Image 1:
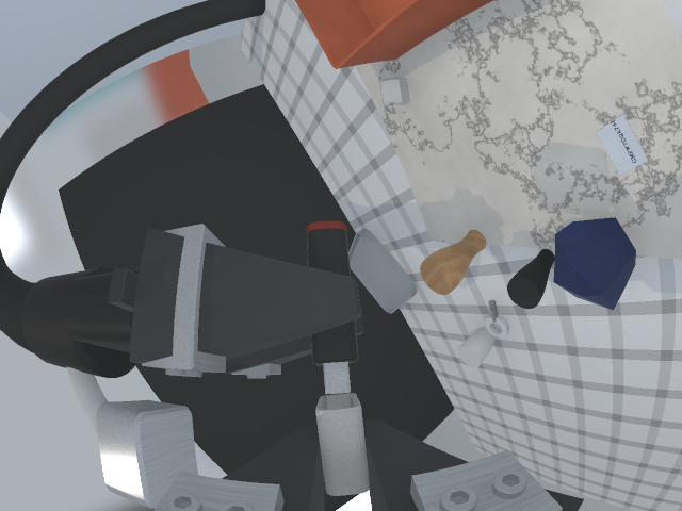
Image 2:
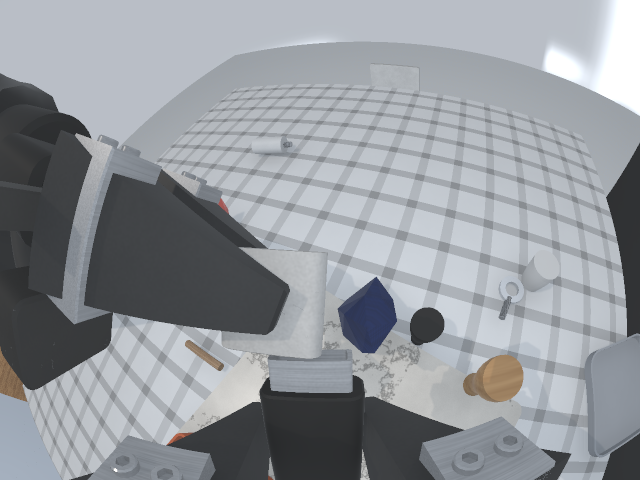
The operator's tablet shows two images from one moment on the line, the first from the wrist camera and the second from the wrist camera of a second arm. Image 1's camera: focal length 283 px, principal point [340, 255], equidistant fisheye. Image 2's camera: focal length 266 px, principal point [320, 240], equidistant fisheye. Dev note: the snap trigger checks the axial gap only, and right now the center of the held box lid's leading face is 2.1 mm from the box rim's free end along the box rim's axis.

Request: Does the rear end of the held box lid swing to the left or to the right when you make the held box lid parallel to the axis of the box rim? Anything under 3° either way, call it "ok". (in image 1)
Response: ok
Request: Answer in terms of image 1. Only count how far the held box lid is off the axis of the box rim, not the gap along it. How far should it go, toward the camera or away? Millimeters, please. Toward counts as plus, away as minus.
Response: -9.4 mm
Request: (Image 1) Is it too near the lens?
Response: Yes
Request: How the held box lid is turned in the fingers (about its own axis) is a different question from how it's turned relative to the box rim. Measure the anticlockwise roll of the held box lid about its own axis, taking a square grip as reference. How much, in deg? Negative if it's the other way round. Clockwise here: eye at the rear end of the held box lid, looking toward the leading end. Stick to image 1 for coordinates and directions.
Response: 0
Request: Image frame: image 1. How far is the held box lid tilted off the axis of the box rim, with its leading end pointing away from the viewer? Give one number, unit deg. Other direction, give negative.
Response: -5
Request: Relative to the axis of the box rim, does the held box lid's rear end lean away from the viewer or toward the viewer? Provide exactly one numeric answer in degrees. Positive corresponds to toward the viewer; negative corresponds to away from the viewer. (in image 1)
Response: -5
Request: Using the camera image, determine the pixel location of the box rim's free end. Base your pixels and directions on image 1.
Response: [337, 391]
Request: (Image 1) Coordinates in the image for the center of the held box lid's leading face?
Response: [338, 400]
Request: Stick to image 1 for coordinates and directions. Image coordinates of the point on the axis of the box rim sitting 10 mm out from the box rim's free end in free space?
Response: [339, 422]
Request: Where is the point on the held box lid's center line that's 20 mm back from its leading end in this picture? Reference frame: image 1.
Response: [345, 464]
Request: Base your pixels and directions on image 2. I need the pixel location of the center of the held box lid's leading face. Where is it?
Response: [272, 346]
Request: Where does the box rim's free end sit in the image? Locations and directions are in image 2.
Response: [310, 355]
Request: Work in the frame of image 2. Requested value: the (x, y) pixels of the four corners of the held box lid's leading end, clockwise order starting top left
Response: [217, 347], [234, 333], [322, 343], [320, 360]
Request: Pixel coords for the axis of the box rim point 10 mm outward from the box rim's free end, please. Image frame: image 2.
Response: [308, 316]
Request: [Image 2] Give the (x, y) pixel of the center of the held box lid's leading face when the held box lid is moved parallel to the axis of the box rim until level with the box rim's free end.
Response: [272, 354]
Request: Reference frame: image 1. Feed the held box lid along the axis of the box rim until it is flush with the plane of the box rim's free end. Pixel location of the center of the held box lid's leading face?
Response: [337, 393]
